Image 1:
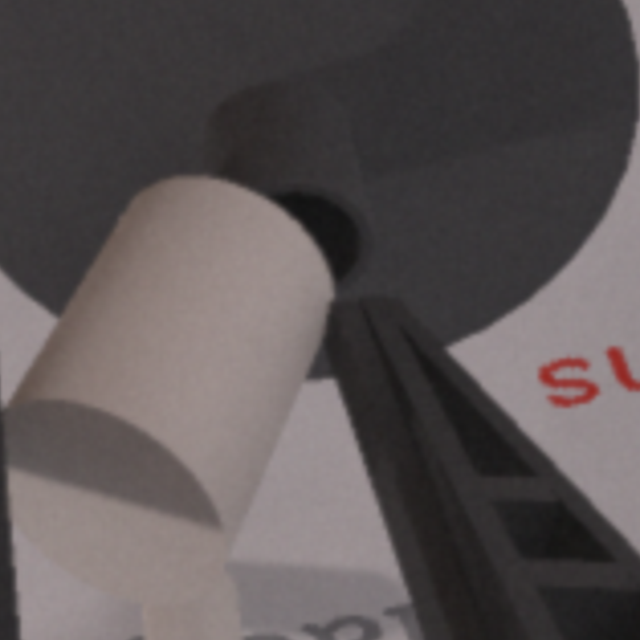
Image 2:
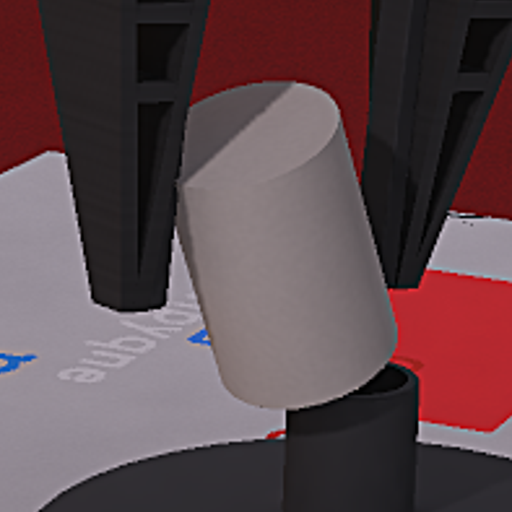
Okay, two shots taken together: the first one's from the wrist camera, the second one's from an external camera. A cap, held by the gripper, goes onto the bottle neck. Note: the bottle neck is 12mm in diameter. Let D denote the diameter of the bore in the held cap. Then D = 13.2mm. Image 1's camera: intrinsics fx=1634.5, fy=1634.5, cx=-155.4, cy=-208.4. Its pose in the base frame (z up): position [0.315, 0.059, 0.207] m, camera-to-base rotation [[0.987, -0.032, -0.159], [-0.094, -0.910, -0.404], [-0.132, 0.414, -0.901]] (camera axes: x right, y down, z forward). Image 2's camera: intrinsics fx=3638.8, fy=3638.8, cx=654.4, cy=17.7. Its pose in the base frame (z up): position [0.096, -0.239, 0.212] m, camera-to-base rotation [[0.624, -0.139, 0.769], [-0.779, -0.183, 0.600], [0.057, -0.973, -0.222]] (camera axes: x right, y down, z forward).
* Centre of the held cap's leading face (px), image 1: (225, 266)
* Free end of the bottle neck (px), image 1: (293, 244)
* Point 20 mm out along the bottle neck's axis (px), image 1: (329, 449)
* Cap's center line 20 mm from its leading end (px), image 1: (124, 459)
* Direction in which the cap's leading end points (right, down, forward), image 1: [0.50, -0.41, 0.76]
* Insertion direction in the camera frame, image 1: [0.13, -0.41, 0.90]
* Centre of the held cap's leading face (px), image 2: (309, 354)
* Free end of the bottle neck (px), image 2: (353, 377)
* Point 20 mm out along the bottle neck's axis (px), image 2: (362, 164)
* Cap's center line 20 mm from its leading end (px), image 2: (257, 171)
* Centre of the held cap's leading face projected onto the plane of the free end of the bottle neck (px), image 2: (308, 388)
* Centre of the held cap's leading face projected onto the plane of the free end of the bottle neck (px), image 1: (221, 238)

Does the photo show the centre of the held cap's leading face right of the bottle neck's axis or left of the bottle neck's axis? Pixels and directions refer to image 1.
Left

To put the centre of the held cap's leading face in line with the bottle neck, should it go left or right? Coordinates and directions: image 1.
Right

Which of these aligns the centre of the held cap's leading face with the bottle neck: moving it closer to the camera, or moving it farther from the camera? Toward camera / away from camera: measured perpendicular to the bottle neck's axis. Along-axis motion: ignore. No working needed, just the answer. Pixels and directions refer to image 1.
Farther

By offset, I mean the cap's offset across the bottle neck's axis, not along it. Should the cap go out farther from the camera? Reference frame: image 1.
Yes

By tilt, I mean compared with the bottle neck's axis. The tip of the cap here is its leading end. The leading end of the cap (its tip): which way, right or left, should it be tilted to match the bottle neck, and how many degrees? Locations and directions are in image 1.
Left, 23°

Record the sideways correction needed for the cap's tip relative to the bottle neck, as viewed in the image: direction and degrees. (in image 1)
Left, 23°

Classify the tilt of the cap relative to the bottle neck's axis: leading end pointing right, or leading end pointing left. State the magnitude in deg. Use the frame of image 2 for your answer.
Right, 15 degrees
